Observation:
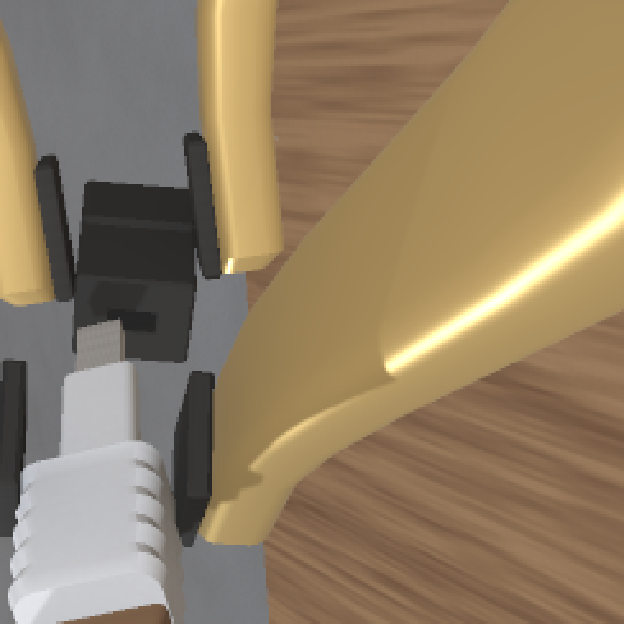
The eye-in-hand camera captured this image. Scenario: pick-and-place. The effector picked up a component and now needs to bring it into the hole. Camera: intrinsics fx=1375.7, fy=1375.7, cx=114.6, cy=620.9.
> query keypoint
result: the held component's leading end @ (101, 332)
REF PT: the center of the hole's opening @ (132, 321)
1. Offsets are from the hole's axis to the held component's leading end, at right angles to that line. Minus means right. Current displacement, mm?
3.7 mm

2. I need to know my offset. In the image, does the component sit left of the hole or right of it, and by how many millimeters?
Left of it, 3.7 mm

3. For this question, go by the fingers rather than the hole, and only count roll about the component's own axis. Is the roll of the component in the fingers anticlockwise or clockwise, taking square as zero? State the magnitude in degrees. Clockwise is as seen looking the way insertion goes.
Anticlockwise, 19°

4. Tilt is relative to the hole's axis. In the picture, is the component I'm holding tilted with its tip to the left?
Yes

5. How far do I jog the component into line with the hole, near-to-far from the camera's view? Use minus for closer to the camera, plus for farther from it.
-0.7 mm

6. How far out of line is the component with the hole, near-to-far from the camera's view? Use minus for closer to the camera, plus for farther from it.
+0.7 mm

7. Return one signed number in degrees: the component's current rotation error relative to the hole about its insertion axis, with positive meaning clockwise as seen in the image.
-19

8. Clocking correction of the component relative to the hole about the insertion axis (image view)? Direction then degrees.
CW 19 deg

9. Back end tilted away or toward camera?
toward

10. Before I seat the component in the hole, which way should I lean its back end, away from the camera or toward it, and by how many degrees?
Away from the camera, by 5 degrees.

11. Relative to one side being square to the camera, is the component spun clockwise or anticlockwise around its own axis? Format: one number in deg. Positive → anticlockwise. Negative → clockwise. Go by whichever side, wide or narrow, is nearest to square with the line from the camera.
+16
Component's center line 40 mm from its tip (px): (99, 542)
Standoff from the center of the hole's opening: 1.4 mm
